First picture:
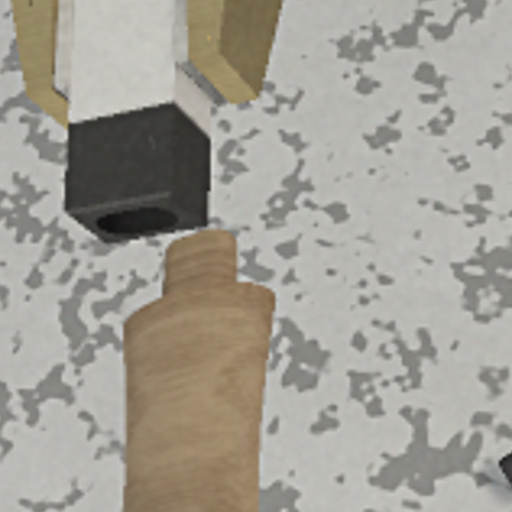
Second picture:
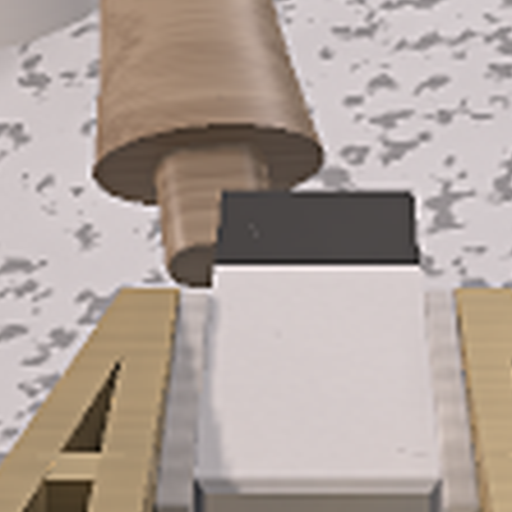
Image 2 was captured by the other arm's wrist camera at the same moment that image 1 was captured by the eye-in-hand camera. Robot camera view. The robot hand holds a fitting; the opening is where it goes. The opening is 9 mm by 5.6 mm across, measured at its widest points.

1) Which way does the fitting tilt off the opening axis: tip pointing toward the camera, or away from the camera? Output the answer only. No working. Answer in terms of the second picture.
Away

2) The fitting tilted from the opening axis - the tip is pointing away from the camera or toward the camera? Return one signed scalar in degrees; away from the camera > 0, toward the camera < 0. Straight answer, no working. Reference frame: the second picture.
+19

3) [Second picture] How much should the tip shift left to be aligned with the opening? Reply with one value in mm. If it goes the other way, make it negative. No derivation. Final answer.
-6.1

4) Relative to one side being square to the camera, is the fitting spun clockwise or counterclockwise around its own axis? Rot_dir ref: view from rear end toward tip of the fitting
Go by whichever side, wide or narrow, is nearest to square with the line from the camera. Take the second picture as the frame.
Counterclockwise

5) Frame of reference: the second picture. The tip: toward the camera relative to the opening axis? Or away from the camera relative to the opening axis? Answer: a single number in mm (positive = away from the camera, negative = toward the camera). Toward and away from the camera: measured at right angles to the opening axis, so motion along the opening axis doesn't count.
+2.9

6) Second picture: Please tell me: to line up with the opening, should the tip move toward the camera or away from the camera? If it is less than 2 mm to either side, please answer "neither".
Toward
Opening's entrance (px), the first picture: (136, 221)
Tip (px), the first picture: (201, 247)
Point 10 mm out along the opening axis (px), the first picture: (133, 311)
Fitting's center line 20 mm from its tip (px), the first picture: (194, 399)
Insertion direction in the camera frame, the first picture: [0.02, -0.94, 0.34]
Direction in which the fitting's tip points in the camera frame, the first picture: [0.03, -0.75, 0.66]
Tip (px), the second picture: (224, 264)
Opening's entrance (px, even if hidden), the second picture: (317, 248)
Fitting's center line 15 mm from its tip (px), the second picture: (202, 113)
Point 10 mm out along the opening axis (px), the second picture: (317, 183)
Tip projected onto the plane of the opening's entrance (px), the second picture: (222, 285)
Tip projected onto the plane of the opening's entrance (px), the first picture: (202, 221)

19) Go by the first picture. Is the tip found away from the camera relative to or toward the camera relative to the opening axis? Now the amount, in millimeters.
0.5 mm toward
